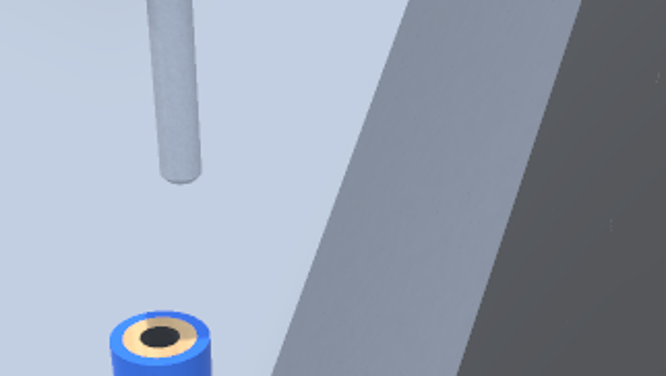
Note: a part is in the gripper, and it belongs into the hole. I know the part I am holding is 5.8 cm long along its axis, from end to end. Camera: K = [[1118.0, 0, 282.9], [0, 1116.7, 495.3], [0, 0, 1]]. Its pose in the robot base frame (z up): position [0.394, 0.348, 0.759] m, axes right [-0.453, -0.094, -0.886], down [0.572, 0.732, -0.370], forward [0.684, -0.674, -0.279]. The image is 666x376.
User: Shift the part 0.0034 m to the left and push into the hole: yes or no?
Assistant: No. Swing the part's tail end 3 degrees toward the viewer, pivoting on its tip. Then make that move, and guide it straight in.

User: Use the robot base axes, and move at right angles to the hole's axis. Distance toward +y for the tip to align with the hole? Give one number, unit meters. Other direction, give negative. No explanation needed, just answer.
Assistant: 0.0011

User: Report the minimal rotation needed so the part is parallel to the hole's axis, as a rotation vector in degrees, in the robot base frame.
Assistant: [-1, -1, -2]

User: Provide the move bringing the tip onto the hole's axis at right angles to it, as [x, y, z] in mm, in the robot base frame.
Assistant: [1.4, 1.1, 2.9]
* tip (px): (181, 178)
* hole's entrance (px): (159, 337)
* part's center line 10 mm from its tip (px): (174, 72)
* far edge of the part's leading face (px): (180, 173)
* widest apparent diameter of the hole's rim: 41 px
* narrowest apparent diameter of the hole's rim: 22 px
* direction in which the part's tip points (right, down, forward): [0.01, 0.79, 0.62]
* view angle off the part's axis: 68 degrees
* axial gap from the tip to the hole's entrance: 0.0174 m
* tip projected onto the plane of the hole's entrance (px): (191, 333)
